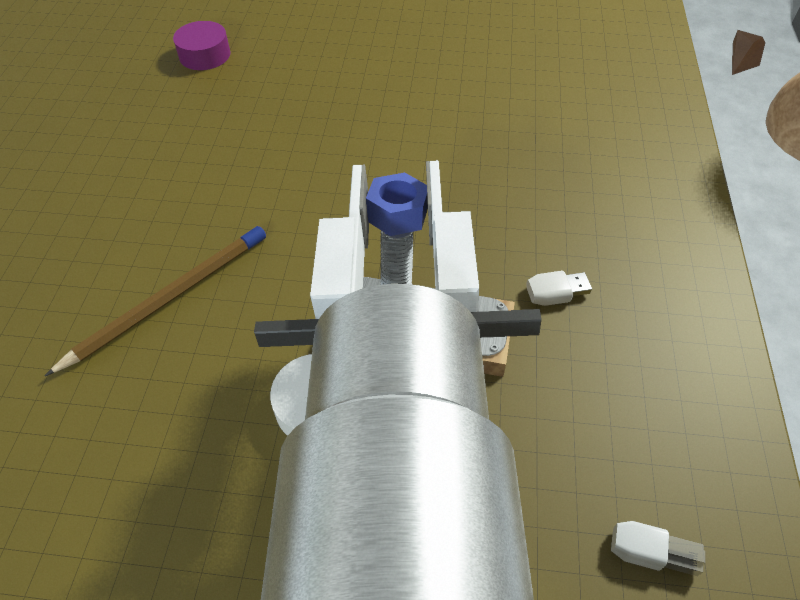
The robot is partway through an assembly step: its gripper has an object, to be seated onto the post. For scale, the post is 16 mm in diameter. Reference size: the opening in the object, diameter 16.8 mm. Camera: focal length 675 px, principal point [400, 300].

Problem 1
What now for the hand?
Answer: It's lined up and straight, so push it straight on.
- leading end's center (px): [397, 215]
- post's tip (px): [397, 227]
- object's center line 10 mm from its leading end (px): [397, 198]
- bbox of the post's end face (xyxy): [381, 217, 412, 237]
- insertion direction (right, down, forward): [-0.02, 0.68, 0.73]
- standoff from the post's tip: 6.8 mm
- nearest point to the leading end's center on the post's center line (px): [397, 216]
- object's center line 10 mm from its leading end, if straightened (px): [397, 198]
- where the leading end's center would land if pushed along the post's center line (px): [397, 226]
